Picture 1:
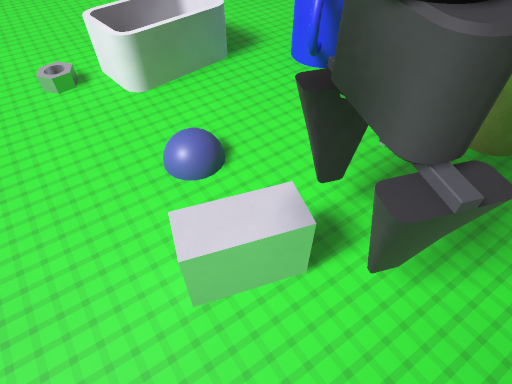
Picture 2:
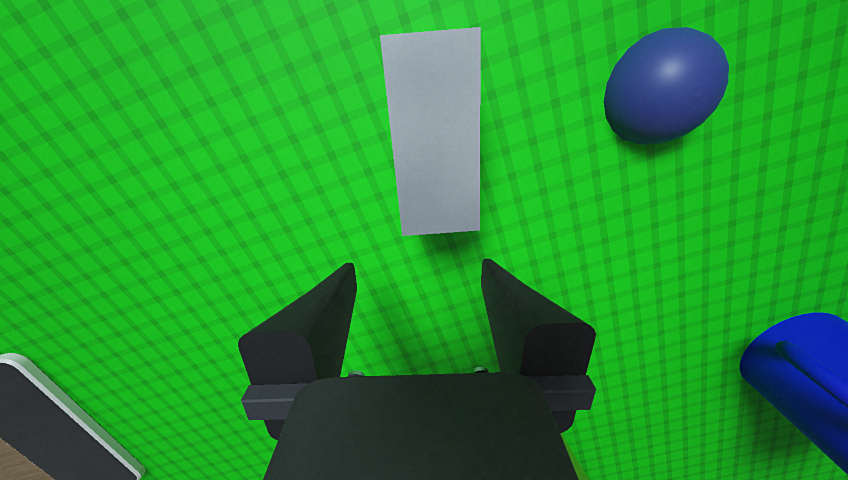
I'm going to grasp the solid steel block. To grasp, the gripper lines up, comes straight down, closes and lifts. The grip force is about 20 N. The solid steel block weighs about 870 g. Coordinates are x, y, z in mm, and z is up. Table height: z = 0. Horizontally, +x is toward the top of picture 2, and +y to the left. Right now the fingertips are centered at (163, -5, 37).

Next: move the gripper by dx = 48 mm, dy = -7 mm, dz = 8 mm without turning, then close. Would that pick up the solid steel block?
Yes

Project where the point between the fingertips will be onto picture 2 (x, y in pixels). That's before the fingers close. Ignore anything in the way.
(435, 182)

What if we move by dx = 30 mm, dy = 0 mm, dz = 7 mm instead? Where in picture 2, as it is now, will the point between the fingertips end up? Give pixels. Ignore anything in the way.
(418, 221)

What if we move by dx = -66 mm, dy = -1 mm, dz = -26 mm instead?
(421, 340)

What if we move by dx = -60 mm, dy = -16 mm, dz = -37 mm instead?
(444, 321)
